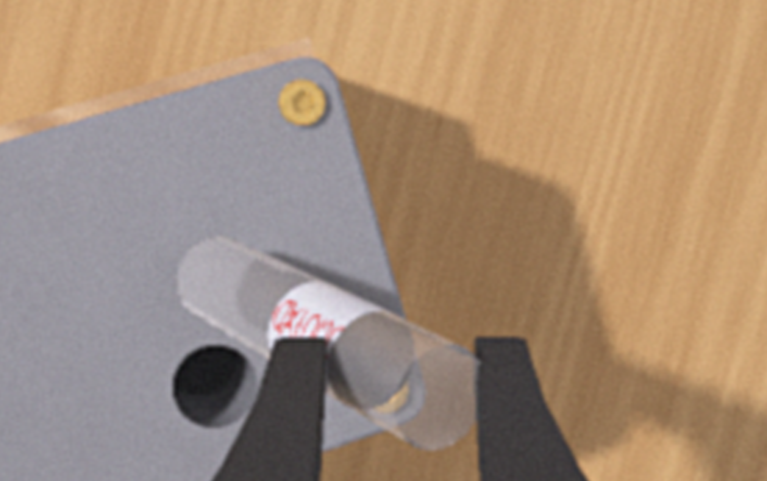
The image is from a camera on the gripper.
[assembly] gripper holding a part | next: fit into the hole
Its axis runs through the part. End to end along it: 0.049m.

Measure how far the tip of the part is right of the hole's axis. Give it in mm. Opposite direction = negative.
-0.9

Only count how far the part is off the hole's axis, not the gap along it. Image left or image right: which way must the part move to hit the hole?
Image right

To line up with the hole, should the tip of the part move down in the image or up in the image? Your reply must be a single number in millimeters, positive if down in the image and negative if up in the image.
+15.1

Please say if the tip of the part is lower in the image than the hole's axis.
No

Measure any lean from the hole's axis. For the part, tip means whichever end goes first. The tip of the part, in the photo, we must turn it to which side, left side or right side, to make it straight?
right

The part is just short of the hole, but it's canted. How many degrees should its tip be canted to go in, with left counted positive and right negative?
-20°

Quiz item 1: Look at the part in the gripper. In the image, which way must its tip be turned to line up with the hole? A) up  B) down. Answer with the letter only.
B

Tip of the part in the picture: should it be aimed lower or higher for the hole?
lower
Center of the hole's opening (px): (215, 386)
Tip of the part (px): (212, 275)
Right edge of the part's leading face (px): (246, 271)
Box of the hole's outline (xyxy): [172, 344, 257, 428]
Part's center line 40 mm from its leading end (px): (389, 370)
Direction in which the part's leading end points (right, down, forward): [-0.54, -0.24, 0.81]
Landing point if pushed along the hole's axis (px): (205, 268)
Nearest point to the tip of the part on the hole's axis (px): (221, 398)
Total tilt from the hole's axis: 21 deg
